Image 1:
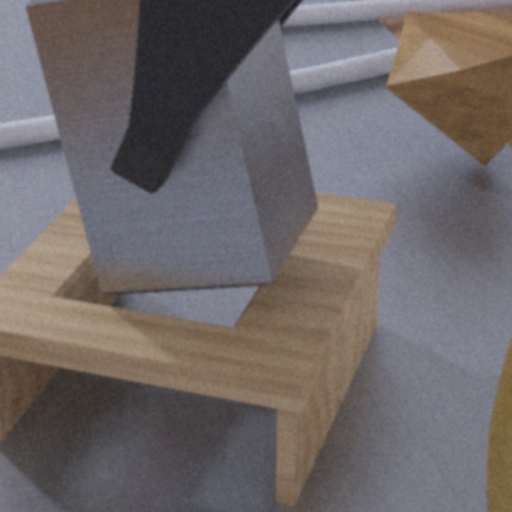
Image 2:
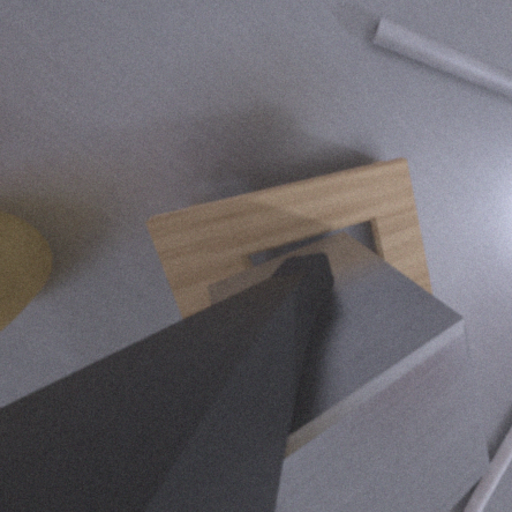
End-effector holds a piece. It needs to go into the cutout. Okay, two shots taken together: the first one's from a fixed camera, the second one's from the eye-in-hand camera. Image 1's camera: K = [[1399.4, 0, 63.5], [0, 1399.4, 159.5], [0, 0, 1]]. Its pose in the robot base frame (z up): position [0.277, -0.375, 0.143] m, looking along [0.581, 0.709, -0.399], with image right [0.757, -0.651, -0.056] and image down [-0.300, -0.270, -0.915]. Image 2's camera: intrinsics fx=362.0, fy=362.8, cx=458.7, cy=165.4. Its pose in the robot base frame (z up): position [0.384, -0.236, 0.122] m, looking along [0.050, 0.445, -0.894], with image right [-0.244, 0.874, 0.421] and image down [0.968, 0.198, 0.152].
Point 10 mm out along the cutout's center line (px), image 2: (331, 309)
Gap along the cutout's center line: 3.7 mm
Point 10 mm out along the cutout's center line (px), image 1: (173, 216)
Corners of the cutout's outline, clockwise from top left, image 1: (125, 218), (284, 241), (231, 323), (58, 294)
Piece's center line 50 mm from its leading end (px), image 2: (390, 456)
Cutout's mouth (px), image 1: (174, 267)
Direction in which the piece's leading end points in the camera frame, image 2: [-0.61, -0.12, 0.78]
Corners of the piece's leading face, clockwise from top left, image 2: (215, 285), (338, 235), (362, 324), (253, 386)
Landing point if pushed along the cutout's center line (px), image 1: (214, 274)
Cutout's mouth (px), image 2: (327, 290)
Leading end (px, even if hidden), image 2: (298, 307)
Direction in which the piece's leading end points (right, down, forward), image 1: [0.25, 0.93, 0.28]

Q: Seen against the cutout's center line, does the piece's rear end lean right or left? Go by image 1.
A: Left

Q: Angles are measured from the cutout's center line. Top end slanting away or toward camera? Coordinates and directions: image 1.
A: away
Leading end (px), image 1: (214, 255)

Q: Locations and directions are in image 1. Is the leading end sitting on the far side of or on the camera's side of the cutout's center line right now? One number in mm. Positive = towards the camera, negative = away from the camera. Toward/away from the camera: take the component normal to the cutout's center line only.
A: 2.7
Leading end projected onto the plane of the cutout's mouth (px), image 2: (297, 300)
